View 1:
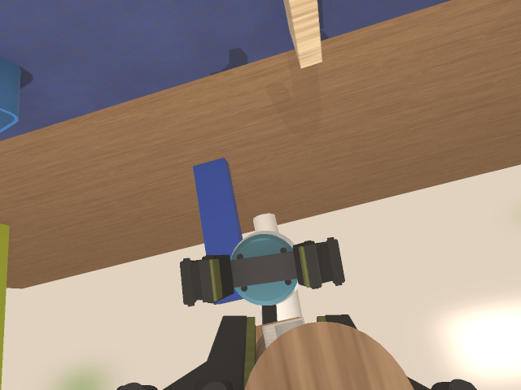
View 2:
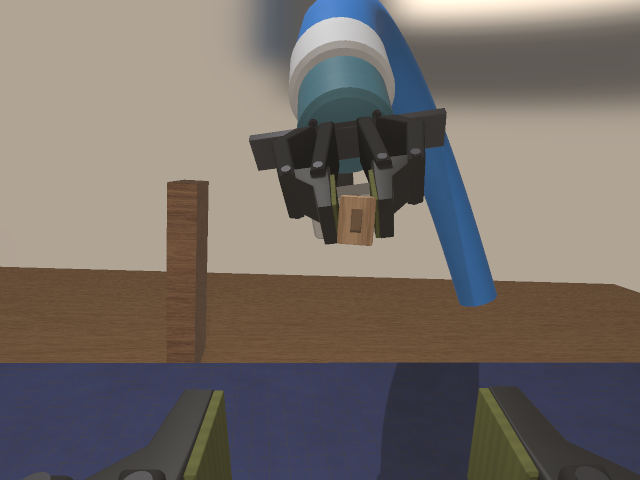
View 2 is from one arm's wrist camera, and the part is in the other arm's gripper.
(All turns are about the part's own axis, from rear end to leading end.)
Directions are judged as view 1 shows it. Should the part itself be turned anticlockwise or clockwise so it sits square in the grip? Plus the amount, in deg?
Clockwise, 11 deg

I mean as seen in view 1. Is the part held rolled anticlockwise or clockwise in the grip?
Anticlockwise

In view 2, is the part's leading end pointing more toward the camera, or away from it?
Toward

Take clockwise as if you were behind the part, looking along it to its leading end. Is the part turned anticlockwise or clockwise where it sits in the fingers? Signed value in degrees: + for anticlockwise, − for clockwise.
11
